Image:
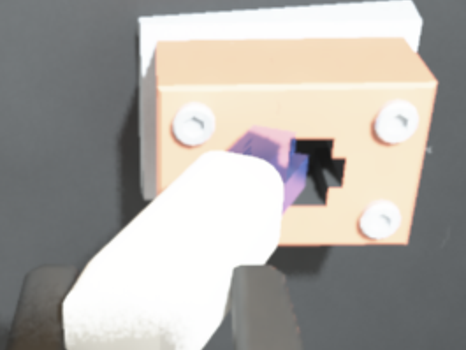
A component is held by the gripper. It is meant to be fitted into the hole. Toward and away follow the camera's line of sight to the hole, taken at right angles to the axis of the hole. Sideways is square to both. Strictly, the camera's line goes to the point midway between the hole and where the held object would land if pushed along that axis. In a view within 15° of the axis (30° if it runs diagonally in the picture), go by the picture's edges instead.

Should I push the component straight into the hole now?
Not yet. Swing the component's rear end 23° to the right and 10° away from the viewer, pivoting on its leading end. Shift the component 5.0 mm to the right and 5.2 mm away from the viewer. Then push it straight in.
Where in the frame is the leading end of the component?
x=271, y=164
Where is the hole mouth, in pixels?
x=308, y=173
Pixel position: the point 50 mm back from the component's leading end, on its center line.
x=121, y=335
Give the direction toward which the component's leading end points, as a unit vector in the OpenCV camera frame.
[0.45, -0.51, 0.73]
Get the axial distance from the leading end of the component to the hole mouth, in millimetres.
3.4 mm
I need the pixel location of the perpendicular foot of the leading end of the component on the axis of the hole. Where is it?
x=311, y=183
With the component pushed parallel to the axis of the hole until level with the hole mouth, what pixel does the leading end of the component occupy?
x=269, y=154
